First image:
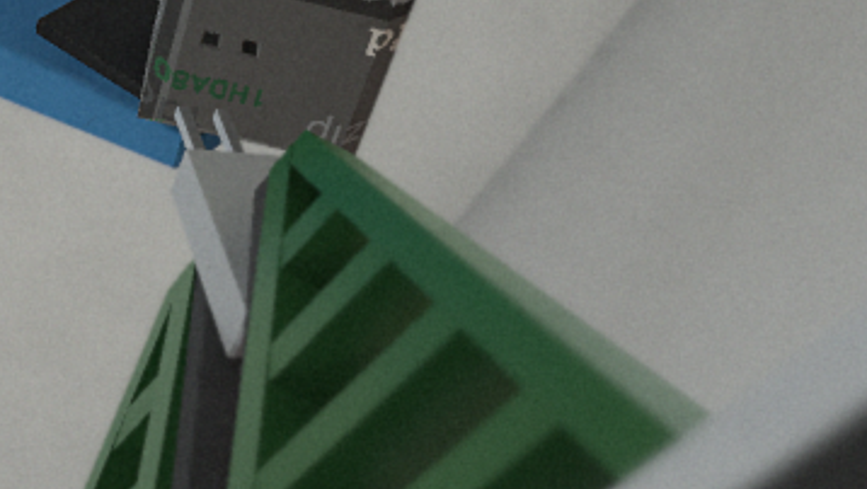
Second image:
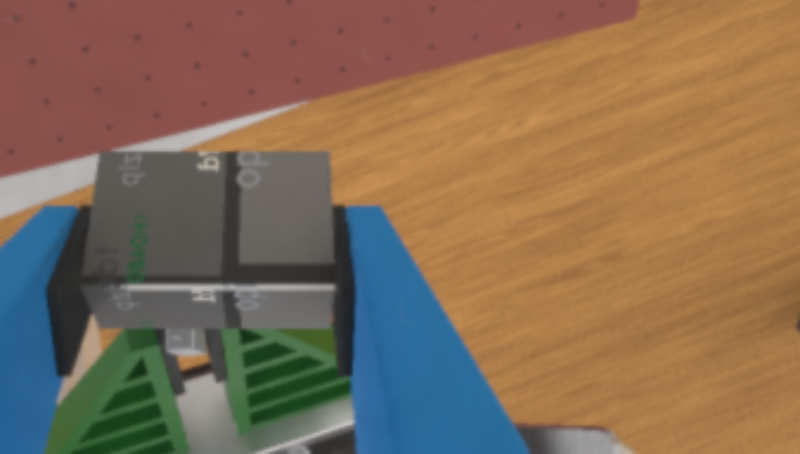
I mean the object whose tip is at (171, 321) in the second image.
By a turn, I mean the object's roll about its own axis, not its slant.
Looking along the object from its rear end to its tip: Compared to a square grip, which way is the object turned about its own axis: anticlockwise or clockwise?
anticlockwise
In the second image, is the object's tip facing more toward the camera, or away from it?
toward
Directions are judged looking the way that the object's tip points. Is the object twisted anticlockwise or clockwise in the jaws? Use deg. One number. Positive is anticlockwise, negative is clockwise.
+13
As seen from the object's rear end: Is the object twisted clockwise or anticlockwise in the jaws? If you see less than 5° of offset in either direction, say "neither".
anticlockwise
